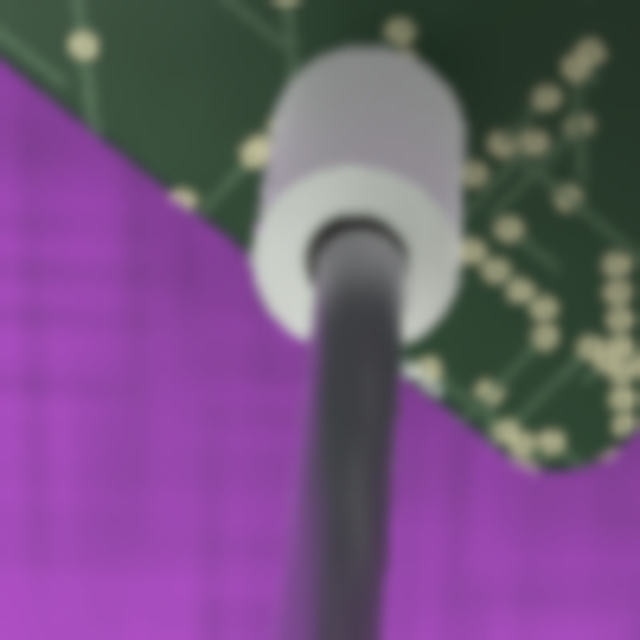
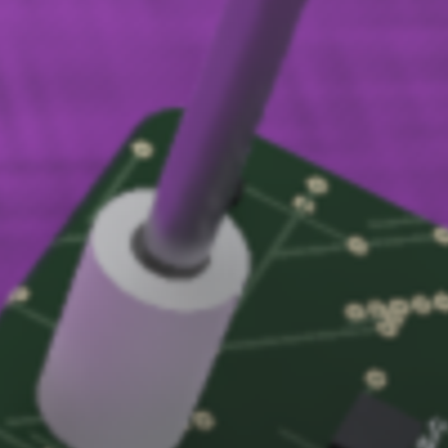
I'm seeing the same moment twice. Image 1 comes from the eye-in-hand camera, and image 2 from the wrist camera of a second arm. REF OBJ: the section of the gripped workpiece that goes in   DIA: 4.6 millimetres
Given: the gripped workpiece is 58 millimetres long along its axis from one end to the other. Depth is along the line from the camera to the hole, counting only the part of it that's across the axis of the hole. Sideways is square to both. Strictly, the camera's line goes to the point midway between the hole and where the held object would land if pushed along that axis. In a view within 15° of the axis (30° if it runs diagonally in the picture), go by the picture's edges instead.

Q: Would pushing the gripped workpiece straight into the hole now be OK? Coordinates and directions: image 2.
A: Yes. It's lined up and straight, so guide it straight in.
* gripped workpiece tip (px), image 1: [361, 272]
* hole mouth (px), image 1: [356, 261]
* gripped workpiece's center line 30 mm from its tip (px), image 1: [335, 566]
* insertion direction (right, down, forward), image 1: [-0.07, -0.48, 0.87]
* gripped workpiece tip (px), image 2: [177, 239]
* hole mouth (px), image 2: [170, 249]
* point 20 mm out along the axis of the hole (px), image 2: [249, 39]
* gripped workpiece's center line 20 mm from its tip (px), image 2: [255, 28]
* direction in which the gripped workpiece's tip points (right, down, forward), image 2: [-0.08, 0.66, 0.75]
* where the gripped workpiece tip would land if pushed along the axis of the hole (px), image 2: [172, 252]
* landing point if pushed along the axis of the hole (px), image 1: [362, 261]
